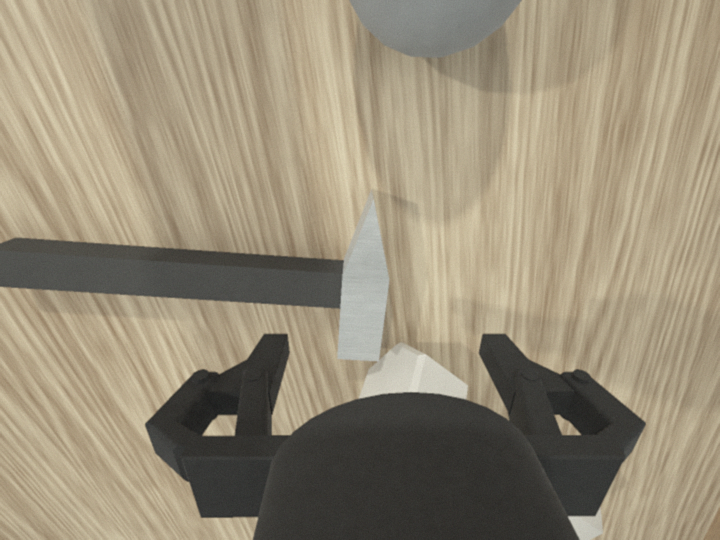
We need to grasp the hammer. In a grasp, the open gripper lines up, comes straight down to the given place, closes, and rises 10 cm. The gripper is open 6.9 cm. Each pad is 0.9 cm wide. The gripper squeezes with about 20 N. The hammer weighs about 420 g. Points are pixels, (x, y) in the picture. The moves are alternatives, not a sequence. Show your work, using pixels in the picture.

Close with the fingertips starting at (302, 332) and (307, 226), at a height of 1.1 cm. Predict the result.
Way in: clear.
The fingers overlap it by 0.8 cm from their tips.
Width at the pads: 2.2 cm
Once gripped, the pads press on it head-on.
Weight: about 420 g
Center of mass: (341, 290), 2.2 cm horizontally from the middle of where it's gripped
The pads can hold that.
Answer: It's held firmly, and lifts cleanly.

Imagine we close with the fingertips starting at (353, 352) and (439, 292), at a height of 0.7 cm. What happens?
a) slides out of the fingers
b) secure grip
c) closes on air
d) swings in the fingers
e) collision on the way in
Way in: clear.
The fingers overlap it by 1.8 cm from their tips.
They meet a corner or a slope.
That's too steep for friction to hold.
Answer: a

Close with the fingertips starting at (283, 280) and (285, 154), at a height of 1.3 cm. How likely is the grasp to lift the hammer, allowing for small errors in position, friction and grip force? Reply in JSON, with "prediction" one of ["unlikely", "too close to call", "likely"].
Way in: a finger hits the hammer at (289, 285).
Answer: {"prediction": "unlikely"}
